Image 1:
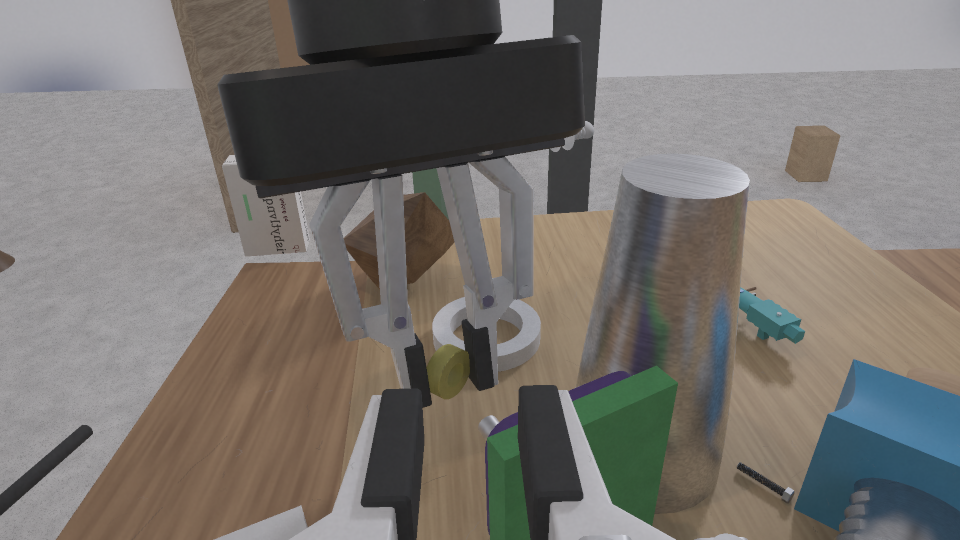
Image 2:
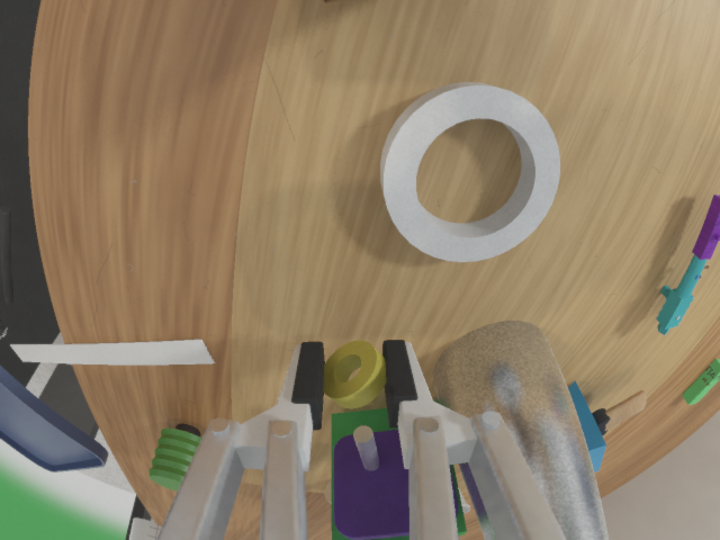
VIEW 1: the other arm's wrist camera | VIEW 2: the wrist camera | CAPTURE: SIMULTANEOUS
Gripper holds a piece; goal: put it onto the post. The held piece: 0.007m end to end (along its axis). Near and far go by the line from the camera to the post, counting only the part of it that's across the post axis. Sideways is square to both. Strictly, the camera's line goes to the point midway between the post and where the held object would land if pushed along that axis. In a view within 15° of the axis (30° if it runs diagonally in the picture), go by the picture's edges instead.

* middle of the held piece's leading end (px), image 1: [455, 375]
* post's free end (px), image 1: [487, 424]
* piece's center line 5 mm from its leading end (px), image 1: [445, 370]
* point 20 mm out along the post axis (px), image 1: [460, 389]
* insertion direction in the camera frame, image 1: [0.48, 0.43, -0.76]
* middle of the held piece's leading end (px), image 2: [360, 380]
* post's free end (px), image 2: [363, 434]
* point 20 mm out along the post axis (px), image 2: [355, 406]
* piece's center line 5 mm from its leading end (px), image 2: [351, 371]
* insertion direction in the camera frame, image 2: [0.14, 0.80, 0.59]
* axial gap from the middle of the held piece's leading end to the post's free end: 30.7 mm
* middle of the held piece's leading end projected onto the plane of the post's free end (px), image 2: [371, 427]
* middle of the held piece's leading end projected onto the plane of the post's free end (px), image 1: [495, 426]
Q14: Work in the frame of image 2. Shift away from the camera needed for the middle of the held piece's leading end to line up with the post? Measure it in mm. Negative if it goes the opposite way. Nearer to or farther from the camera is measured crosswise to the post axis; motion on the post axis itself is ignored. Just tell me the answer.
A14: -2.0
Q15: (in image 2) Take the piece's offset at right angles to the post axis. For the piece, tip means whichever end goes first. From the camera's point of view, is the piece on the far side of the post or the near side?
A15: The far side
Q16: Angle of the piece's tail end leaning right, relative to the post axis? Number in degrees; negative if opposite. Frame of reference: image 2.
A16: -24
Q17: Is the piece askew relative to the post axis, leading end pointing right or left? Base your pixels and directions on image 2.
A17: right
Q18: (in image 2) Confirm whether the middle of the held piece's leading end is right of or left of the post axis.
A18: right
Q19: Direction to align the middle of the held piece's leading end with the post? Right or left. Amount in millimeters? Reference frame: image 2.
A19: left, 3.6 mm
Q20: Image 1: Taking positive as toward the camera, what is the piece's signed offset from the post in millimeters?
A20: -3.7 mm
